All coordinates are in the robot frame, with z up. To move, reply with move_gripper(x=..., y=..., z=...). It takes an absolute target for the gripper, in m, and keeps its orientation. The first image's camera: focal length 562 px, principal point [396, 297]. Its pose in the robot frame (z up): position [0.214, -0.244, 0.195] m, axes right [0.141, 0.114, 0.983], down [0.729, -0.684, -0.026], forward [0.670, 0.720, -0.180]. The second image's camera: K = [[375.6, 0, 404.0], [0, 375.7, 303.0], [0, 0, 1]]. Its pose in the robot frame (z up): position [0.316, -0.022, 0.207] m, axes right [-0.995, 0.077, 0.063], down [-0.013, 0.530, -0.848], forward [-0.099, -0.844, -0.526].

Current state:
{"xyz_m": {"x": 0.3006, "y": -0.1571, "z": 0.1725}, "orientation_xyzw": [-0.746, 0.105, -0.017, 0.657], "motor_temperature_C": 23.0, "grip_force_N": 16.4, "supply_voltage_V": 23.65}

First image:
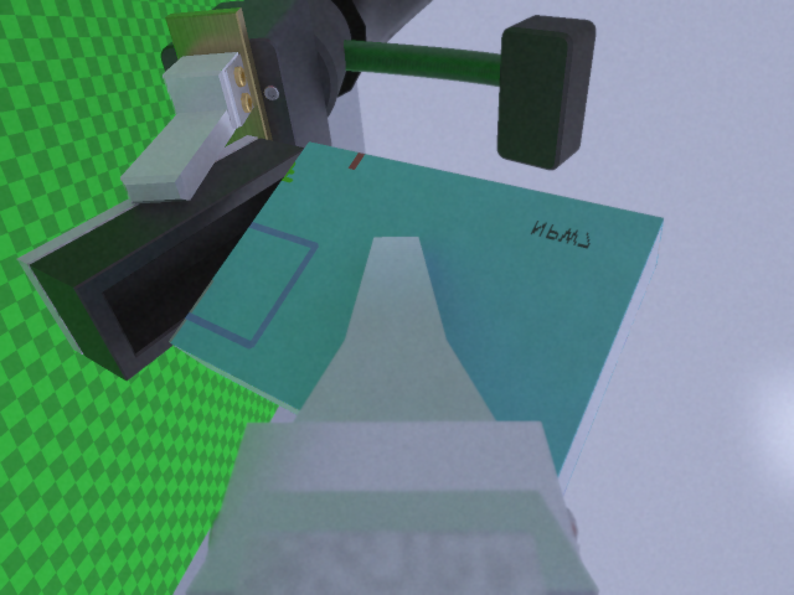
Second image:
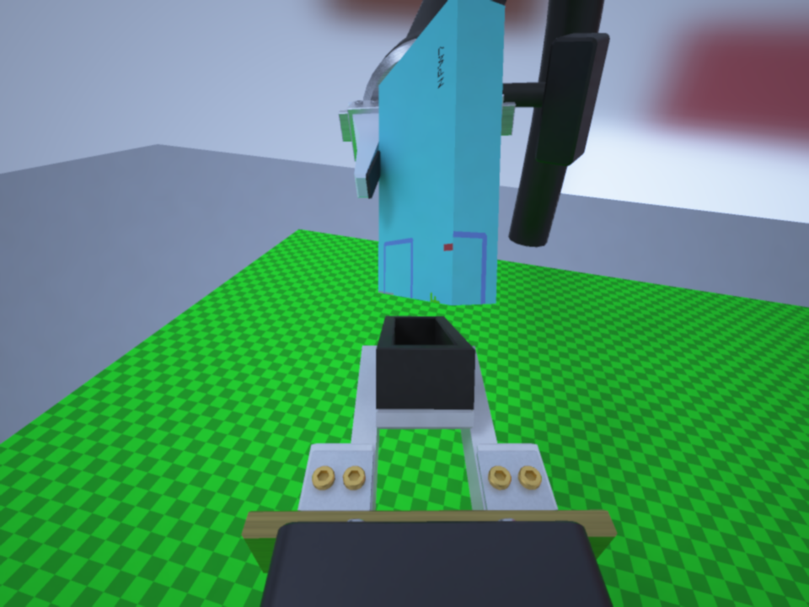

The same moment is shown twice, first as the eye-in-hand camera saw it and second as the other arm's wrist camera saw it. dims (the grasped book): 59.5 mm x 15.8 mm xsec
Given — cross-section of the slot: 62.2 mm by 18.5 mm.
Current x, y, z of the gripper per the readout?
{"x": 0.3006, "y": -0.1571, "z": 0.1725}
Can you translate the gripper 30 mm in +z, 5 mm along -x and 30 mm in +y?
move_gripper(x=0.2956, y=-0.1271, z=0.2025)
